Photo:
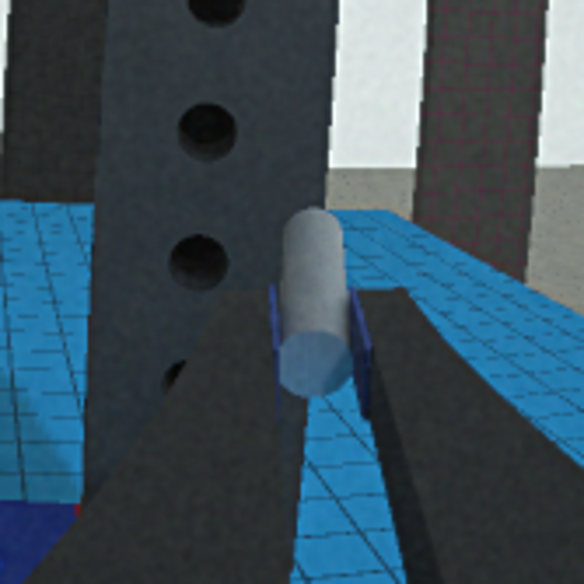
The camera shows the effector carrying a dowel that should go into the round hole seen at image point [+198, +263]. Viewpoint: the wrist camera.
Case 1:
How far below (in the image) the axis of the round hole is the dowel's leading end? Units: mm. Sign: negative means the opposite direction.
-8.3

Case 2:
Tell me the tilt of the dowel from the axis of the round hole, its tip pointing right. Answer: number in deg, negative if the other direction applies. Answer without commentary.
6

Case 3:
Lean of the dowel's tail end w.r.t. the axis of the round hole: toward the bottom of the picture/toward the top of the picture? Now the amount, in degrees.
Down, 6°

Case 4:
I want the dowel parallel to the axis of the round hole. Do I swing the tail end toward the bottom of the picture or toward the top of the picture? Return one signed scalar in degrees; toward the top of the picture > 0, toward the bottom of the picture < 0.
6

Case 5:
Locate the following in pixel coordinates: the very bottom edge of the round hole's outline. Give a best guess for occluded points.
(198, 291)

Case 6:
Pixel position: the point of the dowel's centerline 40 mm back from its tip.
(313, 362)

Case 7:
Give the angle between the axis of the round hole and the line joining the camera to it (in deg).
15°

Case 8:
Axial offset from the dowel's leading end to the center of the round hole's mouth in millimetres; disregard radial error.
Can't tell exactly when looking along the axis: about 13 to 31 mm. A side view would settle it.

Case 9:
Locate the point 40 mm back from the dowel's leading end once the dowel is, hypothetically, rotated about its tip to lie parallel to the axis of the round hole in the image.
(353, 322)

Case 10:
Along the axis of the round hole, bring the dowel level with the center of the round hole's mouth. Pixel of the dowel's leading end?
(301, 210)
